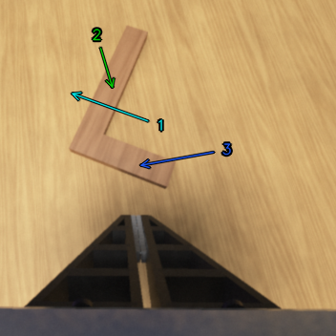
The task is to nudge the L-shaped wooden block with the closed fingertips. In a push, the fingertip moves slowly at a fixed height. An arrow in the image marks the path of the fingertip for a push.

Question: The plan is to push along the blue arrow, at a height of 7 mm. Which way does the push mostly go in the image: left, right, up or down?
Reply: left

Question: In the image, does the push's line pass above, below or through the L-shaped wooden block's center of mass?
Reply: Below it

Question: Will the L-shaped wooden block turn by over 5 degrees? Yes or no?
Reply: Yes
